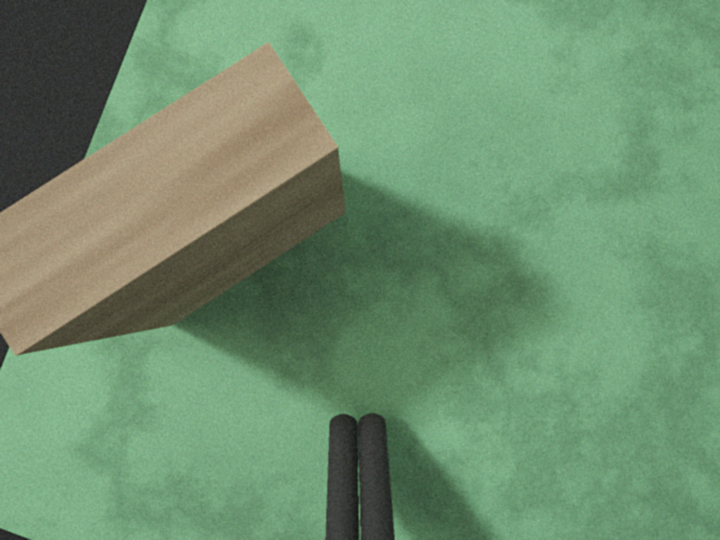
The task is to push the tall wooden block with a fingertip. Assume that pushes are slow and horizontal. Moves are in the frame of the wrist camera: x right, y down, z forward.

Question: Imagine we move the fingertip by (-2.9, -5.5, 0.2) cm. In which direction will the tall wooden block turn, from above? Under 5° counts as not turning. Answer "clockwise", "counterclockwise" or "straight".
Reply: counterclockwise
